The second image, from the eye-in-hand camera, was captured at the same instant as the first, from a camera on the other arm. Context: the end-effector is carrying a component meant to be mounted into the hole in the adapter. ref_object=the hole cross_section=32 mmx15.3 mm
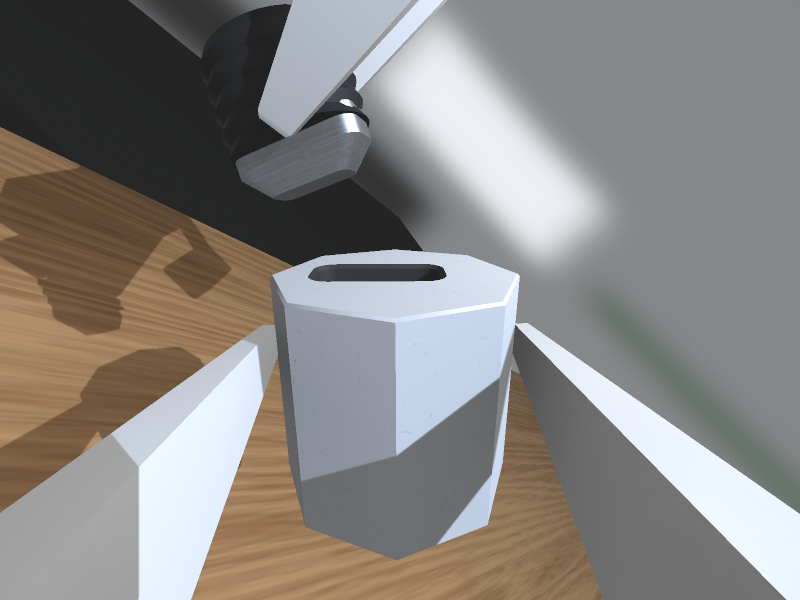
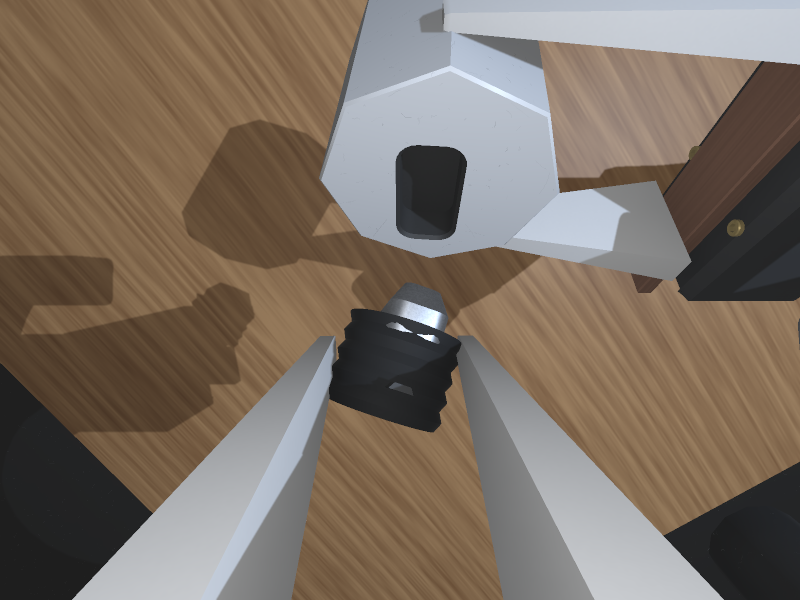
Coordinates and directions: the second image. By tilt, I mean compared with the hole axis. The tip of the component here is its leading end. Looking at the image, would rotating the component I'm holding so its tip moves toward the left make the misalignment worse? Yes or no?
No

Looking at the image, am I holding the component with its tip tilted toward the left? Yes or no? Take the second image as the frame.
No

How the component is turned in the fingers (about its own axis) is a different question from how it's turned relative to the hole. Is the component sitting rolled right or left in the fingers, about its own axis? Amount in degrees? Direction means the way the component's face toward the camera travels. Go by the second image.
right, 9 deg

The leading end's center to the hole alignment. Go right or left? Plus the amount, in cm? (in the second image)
right, 0.1 cm

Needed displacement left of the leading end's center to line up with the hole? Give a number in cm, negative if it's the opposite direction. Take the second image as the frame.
-0.1

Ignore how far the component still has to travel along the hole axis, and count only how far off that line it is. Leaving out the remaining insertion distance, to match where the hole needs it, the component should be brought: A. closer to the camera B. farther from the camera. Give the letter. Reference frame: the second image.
A

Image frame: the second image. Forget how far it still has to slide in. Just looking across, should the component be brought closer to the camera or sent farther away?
closer

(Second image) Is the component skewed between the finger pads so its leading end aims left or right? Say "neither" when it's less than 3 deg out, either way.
right

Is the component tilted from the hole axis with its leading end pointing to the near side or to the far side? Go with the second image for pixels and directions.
near side

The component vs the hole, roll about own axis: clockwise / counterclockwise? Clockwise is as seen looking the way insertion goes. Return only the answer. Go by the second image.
clockwise

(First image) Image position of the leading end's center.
(315,185)

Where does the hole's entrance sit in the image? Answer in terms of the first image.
(378,272)

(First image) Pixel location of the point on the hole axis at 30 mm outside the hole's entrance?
(375,145)

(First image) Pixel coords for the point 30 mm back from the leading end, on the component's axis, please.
(274,60)

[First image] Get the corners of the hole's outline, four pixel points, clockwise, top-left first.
(319,265), (438,264), (444,279), (308,280)

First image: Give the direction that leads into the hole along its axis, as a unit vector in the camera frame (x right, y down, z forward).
[0.00, 0.95, 0.32]

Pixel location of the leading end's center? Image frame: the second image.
(417,294)

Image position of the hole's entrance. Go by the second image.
(428,198)

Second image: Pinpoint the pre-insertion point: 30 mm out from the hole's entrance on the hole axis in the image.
(422,294)

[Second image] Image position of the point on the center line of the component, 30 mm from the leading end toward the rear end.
(382,403)

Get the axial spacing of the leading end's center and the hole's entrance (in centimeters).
2.1 cm

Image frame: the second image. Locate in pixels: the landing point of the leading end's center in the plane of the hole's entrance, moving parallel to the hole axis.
(421,234)

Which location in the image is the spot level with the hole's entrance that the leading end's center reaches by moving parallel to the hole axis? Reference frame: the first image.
(320,271)
